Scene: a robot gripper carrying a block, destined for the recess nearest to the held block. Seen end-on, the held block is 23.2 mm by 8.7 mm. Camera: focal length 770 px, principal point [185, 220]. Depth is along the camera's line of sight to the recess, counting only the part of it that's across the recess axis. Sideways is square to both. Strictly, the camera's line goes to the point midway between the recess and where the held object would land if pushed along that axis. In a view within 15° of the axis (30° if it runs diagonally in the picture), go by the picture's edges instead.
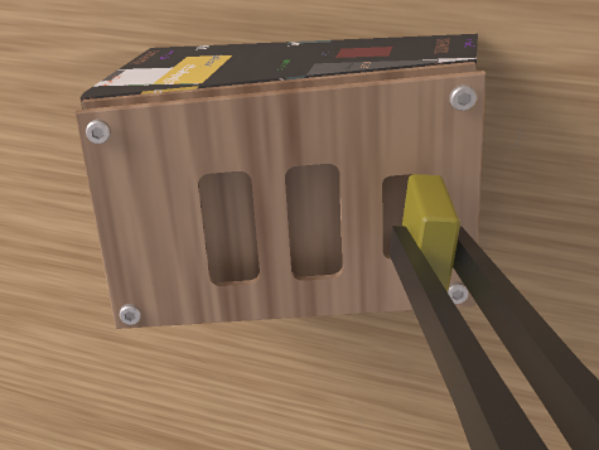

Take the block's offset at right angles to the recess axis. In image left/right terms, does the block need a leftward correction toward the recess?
Yes

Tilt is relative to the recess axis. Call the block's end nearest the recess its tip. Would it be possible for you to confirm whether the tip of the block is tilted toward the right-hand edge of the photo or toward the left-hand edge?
It is tilted toward the right-hand edge.

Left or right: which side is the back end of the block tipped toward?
Left

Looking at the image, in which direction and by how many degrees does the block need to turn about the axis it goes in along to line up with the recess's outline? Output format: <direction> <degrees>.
counterclockwise 6.8
